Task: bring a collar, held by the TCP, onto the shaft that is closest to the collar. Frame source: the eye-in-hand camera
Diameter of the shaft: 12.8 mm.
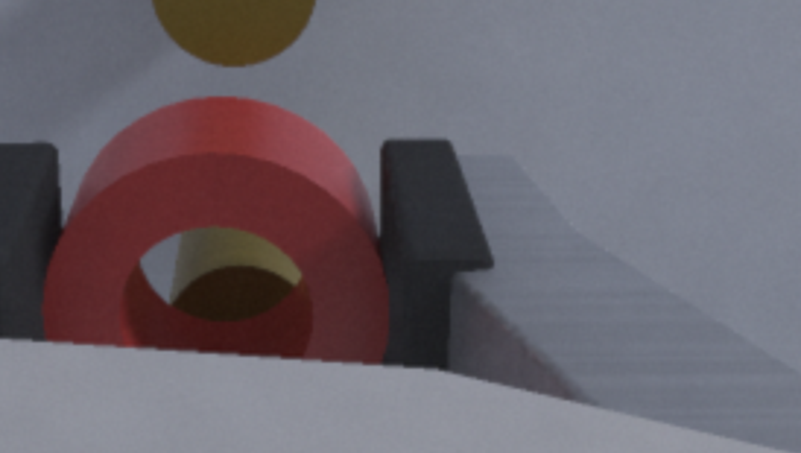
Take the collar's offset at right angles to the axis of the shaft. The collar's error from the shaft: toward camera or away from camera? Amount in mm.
Toward camera, 9 mm.
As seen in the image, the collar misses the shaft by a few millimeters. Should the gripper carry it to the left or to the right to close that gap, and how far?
To the right, 2 mm
